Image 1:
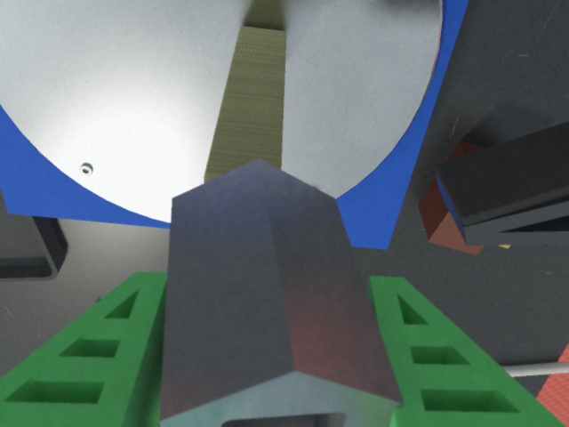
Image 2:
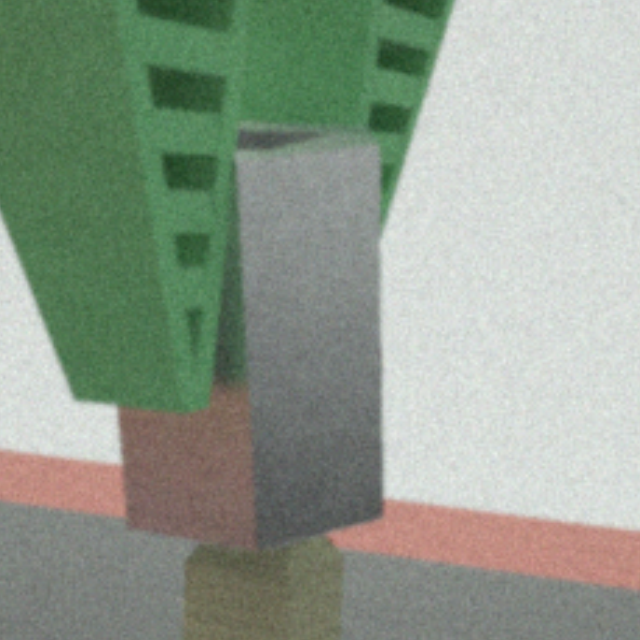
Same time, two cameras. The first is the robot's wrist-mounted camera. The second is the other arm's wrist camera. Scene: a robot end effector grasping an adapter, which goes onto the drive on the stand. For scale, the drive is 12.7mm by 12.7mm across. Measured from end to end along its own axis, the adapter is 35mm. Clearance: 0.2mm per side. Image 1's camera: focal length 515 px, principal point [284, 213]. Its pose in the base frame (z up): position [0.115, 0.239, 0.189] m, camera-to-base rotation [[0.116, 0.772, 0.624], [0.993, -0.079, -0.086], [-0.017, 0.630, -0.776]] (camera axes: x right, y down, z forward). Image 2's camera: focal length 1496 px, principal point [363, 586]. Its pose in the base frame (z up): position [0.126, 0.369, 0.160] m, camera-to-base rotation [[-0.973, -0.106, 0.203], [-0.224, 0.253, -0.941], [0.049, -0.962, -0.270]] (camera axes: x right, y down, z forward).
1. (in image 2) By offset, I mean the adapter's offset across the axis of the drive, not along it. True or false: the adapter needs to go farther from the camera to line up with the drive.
True

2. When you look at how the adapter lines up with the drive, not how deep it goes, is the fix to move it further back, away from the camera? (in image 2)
Yes

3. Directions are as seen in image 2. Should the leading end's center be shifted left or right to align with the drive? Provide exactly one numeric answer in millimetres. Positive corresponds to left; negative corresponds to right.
-1

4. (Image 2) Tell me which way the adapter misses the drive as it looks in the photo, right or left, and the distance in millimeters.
Left, 1 millimeter

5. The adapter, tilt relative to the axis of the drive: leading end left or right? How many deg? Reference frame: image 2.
Right, 4.3°

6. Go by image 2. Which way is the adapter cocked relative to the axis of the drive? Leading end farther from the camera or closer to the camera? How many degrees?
Farther, 7.6°

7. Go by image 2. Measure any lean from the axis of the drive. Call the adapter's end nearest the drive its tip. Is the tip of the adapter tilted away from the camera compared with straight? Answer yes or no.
yes
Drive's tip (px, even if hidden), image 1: [239, 213]
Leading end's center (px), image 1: [252, 232]
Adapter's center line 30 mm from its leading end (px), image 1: [274, 402]
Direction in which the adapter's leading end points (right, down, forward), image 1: [-0.13, -0.64, 0.76]
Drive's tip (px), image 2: [266, 538]
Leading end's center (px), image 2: [256, 500]
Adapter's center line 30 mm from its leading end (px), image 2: [240, 198]
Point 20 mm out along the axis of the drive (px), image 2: [272, 344]
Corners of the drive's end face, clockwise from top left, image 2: [196, 541], [248, 522], [334, 536], [286, 556]
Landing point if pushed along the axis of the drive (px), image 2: [254, 543]
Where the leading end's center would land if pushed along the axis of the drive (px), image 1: [253, 214]
